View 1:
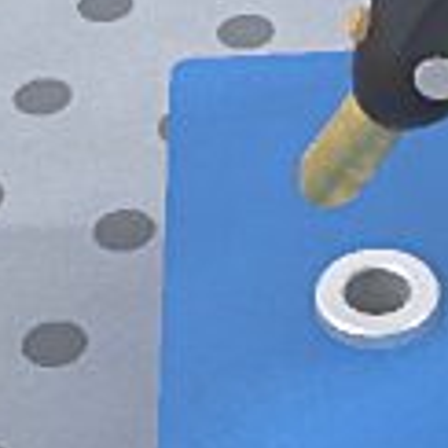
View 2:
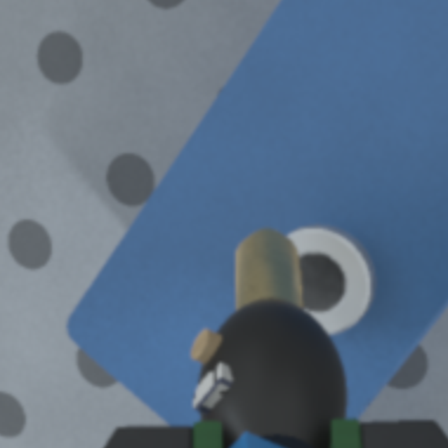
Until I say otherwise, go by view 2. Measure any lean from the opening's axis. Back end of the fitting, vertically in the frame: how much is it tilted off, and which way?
21°, down
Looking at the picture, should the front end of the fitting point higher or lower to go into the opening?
lower
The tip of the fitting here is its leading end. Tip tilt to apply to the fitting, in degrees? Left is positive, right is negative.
-21°
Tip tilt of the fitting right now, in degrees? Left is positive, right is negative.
+21°
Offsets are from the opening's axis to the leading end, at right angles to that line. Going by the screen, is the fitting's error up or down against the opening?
The error is up on the screen.
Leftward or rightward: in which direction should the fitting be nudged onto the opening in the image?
Rightward
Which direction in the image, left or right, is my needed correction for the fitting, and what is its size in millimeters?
Right, 2.3 mm
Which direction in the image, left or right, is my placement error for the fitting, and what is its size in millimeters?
Left, 2.3 mm
